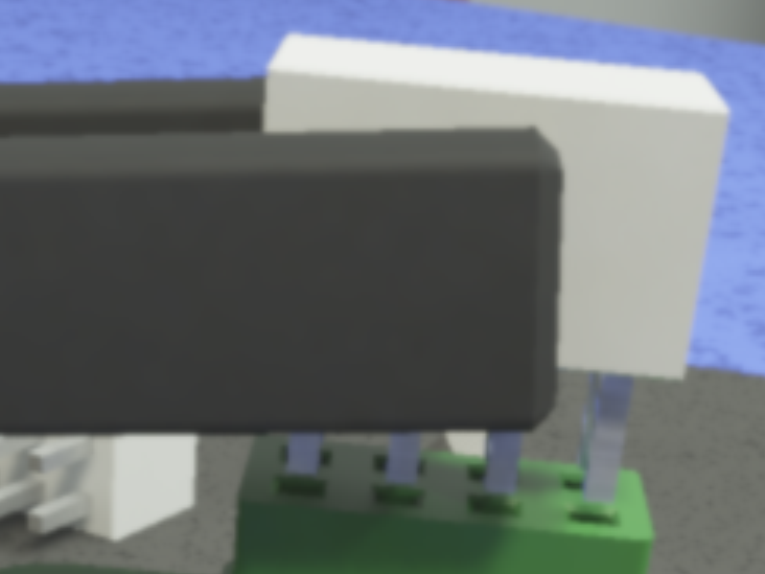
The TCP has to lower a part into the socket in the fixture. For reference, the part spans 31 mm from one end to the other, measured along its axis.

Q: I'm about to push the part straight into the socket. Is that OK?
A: Yes. It's lined up and straight, so slide it straight in.
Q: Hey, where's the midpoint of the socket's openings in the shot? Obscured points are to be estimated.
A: [445, 484]
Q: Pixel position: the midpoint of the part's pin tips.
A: [450, 467]
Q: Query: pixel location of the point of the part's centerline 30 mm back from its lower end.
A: [495, 79]
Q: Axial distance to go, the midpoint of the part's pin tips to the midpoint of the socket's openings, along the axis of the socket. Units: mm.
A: 1.6 mm
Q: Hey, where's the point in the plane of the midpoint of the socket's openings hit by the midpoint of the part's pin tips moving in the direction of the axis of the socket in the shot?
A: [448, 485]
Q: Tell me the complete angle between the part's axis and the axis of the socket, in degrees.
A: 0°
